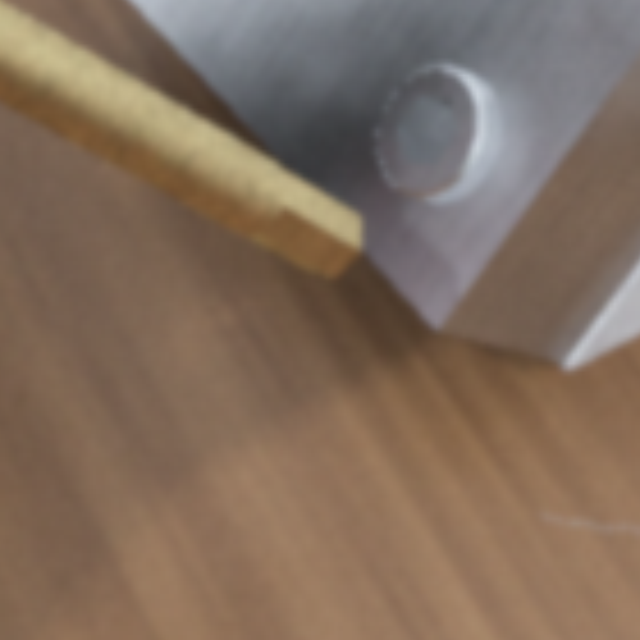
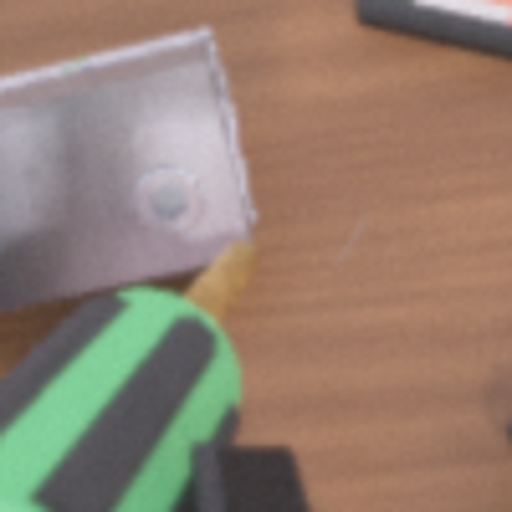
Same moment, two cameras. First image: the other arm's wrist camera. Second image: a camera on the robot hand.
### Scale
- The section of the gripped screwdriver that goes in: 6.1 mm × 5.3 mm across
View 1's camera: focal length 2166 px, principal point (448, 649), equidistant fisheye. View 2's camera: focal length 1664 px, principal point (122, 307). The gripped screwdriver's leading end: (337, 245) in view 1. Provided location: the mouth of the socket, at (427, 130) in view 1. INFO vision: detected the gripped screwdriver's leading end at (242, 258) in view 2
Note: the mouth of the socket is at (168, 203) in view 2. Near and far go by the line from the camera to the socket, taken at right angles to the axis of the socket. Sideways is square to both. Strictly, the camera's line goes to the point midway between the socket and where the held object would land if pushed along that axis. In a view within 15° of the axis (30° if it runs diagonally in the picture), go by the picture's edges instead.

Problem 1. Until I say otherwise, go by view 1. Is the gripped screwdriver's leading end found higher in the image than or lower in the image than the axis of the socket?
Lower
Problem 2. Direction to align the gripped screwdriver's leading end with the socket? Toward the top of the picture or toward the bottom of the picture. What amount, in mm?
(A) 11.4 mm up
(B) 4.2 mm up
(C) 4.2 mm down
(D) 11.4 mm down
A
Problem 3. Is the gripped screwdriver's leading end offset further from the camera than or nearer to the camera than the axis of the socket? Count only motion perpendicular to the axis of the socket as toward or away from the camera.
Nearer
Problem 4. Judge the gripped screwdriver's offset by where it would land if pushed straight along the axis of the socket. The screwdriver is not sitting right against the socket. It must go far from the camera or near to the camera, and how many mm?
Far from the camera, by 6.7 mm.
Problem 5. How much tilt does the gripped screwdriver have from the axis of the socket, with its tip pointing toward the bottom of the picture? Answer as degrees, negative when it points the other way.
11
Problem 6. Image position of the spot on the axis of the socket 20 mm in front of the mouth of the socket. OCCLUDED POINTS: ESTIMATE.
(270, 76)
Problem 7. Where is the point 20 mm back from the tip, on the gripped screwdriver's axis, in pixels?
(169, 148)
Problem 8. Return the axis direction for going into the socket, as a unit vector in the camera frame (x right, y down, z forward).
[0.61, 0.03, 0.79]
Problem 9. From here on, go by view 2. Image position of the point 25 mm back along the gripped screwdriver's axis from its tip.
(217, 289)
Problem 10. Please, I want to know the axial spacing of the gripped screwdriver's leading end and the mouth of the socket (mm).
13.9 mm
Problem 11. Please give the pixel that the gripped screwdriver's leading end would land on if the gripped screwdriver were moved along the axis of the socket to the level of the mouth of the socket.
(241, 232)
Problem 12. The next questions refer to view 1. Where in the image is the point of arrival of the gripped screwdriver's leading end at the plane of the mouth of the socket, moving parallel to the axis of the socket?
(444, 274)
